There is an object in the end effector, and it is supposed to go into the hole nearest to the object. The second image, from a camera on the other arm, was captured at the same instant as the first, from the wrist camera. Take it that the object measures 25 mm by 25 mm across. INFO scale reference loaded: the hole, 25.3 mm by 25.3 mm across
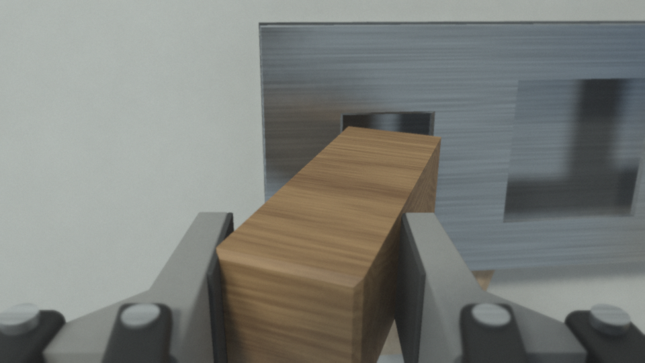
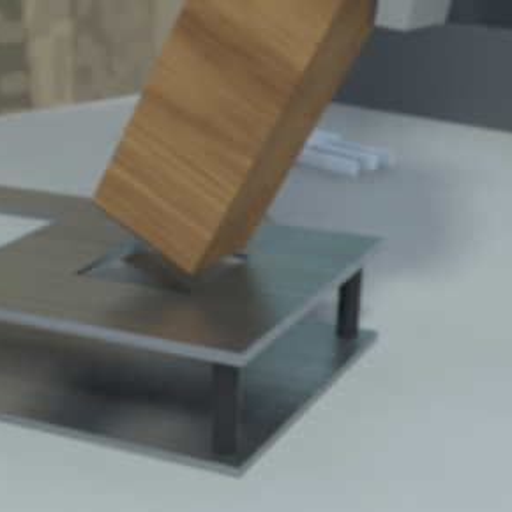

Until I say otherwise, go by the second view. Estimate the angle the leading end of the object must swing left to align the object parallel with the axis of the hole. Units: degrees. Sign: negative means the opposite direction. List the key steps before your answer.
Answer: Leading end at (167, 230)
30 mm back along its center line: (238, 97)
If it were straight, that would be at (166, 74)
The difference has a component of 70.9 px right
At about 5.31 px/mm, that's 70.9 / 5.31 = 13.4 mm
Its back end leans asin(13.4 / 30) = 27° that way, so its leading end points left
Answer: -27
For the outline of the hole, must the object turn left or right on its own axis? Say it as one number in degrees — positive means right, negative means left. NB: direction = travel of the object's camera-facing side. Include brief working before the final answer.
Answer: Across its leading end, its midline runs from (125, 198) to (211, 263)
Matched to the hole, that would run from (124, 198) to (211, 262)
So it's rolled about 1° left
Answer: 1
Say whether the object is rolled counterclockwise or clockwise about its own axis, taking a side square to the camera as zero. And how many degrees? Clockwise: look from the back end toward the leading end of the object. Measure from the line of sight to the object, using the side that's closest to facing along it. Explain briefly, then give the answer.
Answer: Across its leading end, its midline runs from (125, 198) to (211, 263)
Square to the camera, that would run from (118, 203) to (216, 257)
So it's rolled about 19° clockwise
Answer: 19° clockwise
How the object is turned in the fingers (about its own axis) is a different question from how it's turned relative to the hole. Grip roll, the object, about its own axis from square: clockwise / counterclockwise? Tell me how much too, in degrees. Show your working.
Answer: Across its leading end, its midline runs from (125, 198) to (211, 263)
Square in the fingers, that would run from (125, 198) to (211, 263)
So it's rolled about 0°
Answer: 0°
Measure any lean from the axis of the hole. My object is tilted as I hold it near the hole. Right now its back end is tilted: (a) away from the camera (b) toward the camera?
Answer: b
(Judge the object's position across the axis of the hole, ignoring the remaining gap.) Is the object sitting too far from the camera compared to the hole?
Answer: Yes
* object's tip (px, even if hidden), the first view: (392, 173)
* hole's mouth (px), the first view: (386, 158)
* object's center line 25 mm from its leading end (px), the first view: (366, 211)
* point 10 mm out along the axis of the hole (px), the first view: (395, 168)
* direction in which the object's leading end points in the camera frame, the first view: [0.35, -0.37, 0.86]
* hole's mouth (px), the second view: (163, 264)
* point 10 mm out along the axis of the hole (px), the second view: (162, 215)
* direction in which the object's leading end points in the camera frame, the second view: [-0.44, 0.70, 0.57]
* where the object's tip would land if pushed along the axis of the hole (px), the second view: (168, 260)
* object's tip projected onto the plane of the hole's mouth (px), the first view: (386, 167)
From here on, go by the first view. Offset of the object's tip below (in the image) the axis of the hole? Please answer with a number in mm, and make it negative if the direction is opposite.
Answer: 2.6
